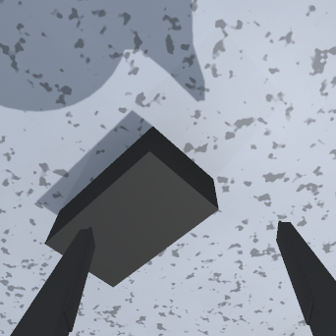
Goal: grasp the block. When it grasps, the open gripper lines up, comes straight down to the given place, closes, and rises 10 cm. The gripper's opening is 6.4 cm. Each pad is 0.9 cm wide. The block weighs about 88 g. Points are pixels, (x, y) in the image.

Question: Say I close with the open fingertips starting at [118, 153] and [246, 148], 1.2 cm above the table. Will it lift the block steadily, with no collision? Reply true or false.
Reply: false
